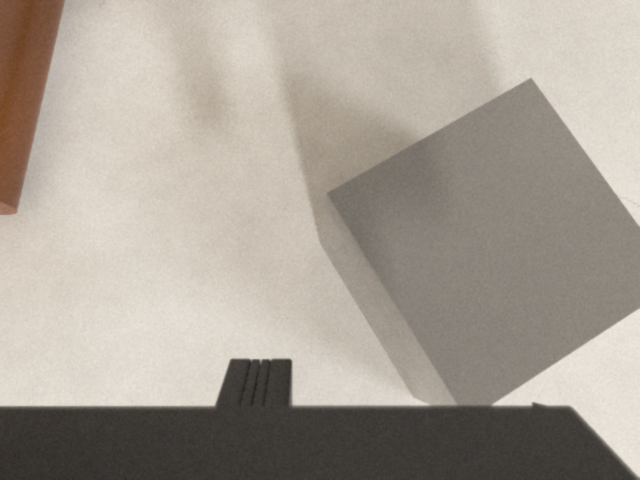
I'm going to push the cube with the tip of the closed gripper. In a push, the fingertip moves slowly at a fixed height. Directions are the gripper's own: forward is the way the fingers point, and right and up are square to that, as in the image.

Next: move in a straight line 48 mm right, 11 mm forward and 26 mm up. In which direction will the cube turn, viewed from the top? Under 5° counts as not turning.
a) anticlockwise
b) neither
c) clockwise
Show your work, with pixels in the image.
The push goes from (261, 383) to (465, 259).
In the image, it goes mostly right.
The center of mass is at (464, 259). Projected to the push's height, it's at (486, 245).
The push's line passes through the center of mass.
Pushing right, through the center of mass, slides it with almost no turn.
Answer: b

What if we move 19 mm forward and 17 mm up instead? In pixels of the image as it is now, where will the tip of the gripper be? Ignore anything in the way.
(267, 286)

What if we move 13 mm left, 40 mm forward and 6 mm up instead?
(227, 299)

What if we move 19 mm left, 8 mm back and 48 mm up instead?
(153, 172)

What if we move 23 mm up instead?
(260, 285)

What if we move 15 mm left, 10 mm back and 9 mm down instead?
(187, 448)
